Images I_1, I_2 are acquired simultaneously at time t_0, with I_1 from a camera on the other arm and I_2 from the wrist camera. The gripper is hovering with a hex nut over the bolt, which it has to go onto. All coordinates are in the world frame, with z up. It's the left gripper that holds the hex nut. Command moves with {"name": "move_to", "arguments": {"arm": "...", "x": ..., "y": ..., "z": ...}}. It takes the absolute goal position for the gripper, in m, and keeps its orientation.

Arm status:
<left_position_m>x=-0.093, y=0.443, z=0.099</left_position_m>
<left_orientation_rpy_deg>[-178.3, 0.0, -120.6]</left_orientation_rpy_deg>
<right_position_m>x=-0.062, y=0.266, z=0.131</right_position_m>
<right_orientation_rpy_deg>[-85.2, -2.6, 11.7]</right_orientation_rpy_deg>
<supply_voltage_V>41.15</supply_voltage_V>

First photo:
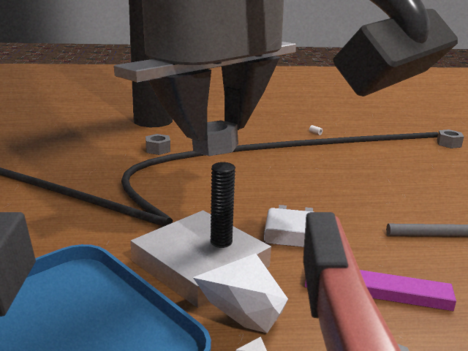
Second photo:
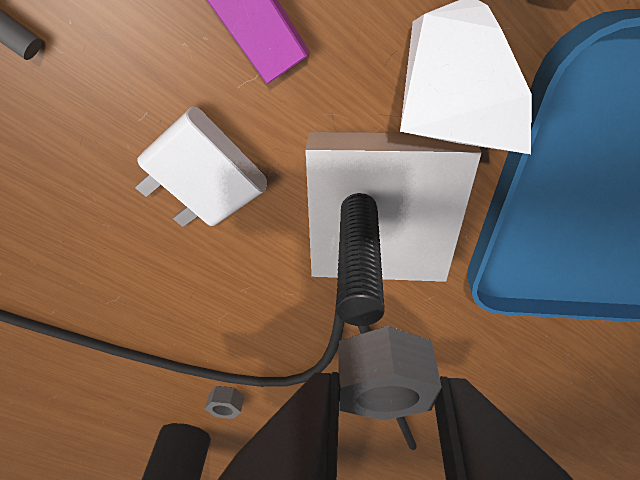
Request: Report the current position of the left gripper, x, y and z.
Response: x=-0.093, y=0.443, z=0.099
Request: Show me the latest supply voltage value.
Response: 41.15 V
